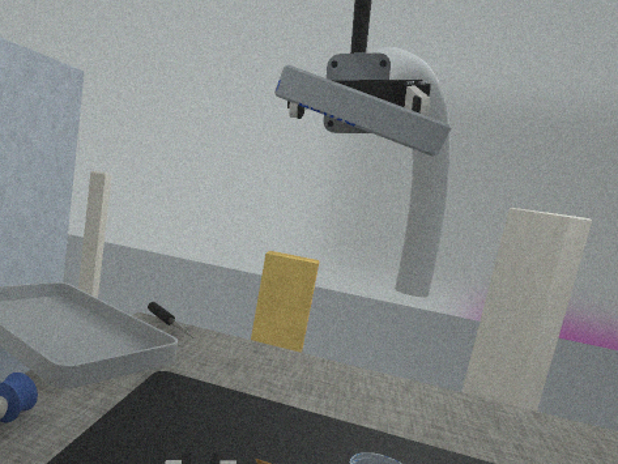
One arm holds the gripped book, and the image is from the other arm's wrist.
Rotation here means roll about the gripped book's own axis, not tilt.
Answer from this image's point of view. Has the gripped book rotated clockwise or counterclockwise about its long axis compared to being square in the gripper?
clockwise
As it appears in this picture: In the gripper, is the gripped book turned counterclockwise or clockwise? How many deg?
clockwise, 19.9 degrees
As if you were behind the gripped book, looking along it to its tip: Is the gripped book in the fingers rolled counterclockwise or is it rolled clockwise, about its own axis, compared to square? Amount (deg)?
counterclockwise, 19.9 degrees
